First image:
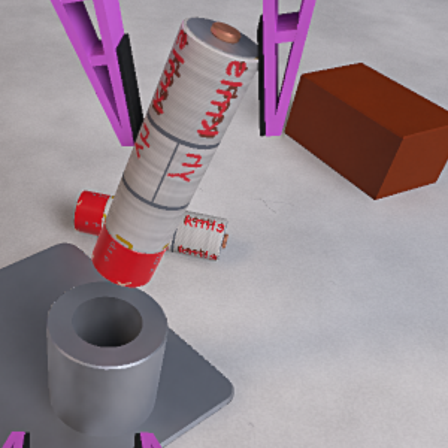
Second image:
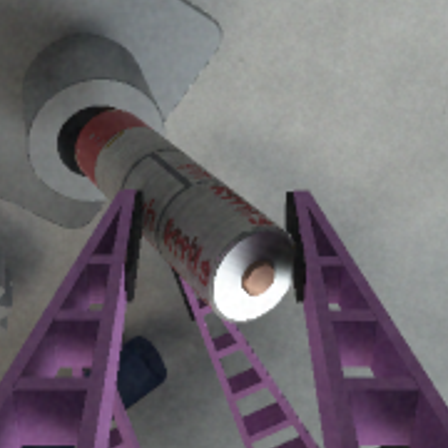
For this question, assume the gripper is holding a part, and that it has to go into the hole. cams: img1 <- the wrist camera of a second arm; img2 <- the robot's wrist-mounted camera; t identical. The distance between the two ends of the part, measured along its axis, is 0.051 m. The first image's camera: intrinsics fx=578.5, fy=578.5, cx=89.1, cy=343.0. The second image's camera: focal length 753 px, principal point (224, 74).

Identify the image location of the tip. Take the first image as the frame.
(121, 265)
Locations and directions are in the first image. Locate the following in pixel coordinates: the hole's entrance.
(107, 321)
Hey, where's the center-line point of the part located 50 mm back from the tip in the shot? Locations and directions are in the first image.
(223, 36)
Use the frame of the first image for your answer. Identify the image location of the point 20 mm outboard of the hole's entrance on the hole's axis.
(111, 253)
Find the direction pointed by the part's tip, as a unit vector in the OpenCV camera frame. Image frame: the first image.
[-0.29, 0.64, 0.71]
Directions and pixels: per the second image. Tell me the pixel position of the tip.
(111, 145)
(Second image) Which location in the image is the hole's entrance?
(97, 142)
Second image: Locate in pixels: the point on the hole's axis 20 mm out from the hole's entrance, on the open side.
(111, 191)
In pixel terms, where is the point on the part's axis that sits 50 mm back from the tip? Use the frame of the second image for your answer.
(255, 275)
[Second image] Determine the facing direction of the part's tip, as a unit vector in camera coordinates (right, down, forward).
[-0.51, -0.27, 0.82]
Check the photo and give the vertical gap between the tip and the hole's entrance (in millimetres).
12.6 mm
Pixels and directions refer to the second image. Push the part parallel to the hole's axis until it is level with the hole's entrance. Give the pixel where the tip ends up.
(102, 117)
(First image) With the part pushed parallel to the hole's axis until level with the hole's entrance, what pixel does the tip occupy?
(118, 306)
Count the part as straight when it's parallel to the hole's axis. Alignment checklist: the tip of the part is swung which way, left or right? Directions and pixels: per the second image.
left
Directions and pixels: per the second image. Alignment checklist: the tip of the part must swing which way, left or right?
right
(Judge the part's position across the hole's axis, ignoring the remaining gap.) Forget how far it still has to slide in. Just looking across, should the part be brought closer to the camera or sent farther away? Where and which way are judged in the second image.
farther away
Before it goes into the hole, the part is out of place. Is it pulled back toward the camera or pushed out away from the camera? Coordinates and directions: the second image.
Pulled back
